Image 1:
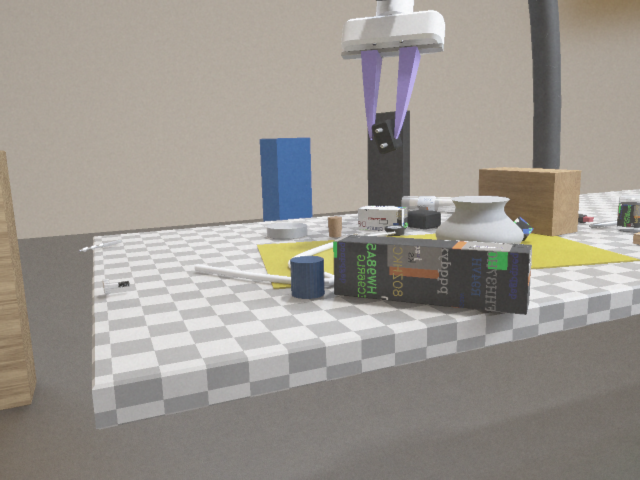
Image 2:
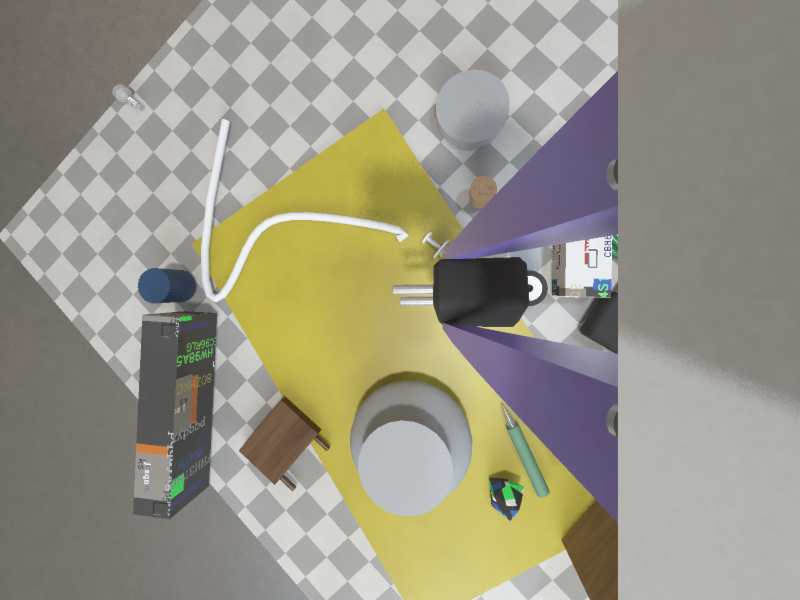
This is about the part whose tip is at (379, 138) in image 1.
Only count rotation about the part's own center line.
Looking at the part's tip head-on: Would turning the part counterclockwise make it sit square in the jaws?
No

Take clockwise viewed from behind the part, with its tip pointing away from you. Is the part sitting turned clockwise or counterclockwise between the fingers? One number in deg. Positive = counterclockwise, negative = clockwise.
-18

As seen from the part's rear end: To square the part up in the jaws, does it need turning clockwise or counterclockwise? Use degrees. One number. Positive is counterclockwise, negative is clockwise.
18

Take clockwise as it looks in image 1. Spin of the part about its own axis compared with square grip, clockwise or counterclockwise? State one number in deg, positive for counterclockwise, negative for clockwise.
18
